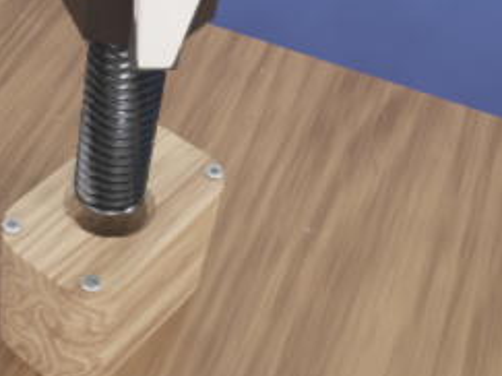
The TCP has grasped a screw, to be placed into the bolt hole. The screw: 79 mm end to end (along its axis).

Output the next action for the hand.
It's lined up and straight, so guide it straight in.

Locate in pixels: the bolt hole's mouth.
(109, 203)

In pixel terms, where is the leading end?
(109, 191)

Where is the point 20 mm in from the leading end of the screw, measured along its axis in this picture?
(116, 138)

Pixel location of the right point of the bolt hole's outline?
(148, 208)

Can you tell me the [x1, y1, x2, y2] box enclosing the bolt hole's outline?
[70, 175, 148, 233]

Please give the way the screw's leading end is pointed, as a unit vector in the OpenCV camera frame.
[-0.04, 0.71, 0.71]

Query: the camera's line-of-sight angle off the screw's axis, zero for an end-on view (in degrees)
43

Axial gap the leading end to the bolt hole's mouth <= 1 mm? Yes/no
no

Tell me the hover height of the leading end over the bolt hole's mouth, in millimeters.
5.0

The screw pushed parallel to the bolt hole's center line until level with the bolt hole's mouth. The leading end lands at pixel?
(107, 203)

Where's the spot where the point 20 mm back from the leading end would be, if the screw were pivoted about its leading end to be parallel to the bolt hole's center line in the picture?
(116, 138)
